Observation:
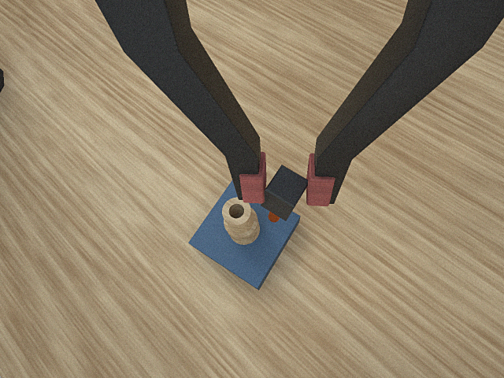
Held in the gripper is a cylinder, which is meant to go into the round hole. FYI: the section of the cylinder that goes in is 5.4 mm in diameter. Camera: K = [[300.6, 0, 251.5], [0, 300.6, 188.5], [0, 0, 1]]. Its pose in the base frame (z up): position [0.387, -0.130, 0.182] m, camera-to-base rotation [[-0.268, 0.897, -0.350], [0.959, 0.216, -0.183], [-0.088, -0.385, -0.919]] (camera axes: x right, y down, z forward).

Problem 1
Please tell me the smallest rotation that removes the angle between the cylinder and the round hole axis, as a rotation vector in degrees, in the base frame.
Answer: [8, 1, 0]
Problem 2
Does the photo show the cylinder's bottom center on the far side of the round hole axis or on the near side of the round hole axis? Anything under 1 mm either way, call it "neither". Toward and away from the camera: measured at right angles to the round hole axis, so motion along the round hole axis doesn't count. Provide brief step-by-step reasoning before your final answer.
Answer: Bottom at [273, 216], round hole at [236, 211]
Gap along the axis ≈ 1.6 mm
Pushed straight in, it lands at [274, 217]
Its miss has a component of 15.9 px to the near side
Scale that way ≈ 2.02 px/mm
Offset = 15.9 / 2.02 = 7.9 mm
So: near side
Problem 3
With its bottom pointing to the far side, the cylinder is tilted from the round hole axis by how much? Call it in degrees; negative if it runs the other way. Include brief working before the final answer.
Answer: Bottom at [273, 216]
30 mm back along its center line: [284, 193]
If it were straight, that would be at [272, 192]
The difference has a component of 4.2 px to the near side
At about 2.53 px/mm, that's 4.2 / 2.53 = 1.7 mm
Its top leans asin(1.7 / 30) = 3° that way, so its bottom points to the far side
So: +3
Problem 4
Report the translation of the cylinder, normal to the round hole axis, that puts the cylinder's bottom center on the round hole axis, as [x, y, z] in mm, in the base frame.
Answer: [1.1, -18.1, 0.0]
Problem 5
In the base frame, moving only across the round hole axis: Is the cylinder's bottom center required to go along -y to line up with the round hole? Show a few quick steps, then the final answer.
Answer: Move right ≈ -16.4 mm, along [-0.49, 0.87, 0.00]
Move to the far side ≈ 7.9 mm, along [-0.87, -0.49, 0.00]
y: -16.4 × 0.87 + 7.9 × -0.49 = -18.1 mm
So: yes
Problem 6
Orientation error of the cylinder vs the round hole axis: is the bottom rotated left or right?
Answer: left
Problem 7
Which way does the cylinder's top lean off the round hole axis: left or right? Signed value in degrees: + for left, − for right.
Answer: -8
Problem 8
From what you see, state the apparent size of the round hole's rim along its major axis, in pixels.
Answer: 16
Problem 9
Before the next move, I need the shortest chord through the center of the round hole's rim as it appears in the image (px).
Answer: 14
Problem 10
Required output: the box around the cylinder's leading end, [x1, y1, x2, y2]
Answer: [268, 211, 279, 222]
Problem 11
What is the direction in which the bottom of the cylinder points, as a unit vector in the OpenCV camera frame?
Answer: [-0.06, 0.37, 0.93]
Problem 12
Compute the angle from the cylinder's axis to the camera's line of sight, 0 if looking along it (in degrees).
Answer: 18
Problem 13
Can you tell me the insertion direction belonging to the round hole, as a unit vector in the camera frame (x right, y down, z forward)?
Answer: [0.09, 0.39, 0.92]
